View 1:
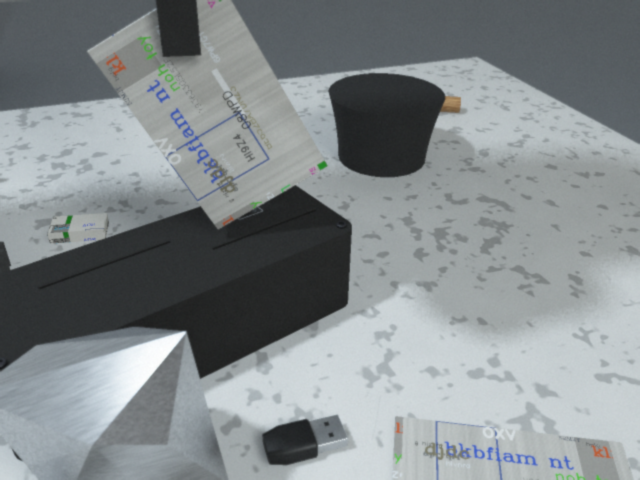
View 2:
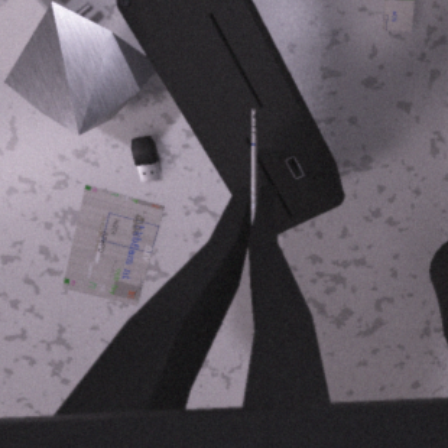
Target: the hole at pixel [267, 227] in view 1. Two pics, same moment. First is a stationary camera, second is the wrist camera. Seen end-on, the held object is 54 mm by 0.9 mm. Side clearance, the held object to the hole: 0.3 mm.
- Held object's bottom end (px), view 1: (272, 197)
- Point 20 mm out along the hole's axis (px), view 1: (265, 188)
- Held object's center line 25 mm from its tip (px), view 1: (241, 150)
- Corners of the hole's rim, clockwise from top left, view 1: (213, 246), (313, 208), (315, 210), (215, 248)
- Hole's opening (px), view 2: (270, 179)
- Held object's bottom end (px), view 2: (256, 199)
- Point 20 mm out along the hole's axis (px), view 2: (267, 196)
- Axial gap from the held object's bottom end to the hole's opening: 18.3 mm
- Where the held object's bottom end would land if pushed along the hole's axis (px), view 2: (260, 183)
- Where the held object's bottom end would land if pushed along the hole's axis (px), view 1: (273, 234)

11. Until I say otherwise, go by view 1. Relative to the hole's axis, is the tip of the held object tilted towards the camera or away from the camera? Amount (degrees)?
3.7 deg towards

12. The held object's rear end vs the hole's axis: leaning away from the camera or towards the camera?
Away

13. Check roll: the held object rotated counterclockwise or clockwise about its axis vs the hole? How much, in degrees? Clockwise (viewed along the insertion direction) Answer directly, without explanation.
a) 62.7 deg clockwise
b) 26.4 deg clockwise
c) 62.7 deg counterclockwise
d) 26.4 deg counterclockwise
b

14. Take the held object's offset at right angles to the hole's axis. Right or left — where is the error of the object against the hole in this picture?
Right

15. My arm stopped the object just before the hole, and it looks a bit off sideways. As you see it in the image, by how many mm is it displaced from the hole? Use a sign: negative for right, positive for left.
-2.8 mm

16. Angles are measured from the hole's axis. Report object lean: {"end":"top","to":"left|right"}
{"end":"top","to":"left"}

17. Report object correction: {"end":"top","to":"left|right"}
{"end":"top","to":"right"}

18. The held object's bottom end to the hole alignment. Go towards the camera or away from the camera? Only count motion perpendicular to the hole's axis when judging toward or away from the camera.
Away

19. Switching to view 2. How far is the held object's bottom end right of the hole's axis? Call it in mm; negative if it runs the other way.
-5.0

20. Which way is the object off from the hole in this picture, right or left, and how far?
Left, 5.0 mm
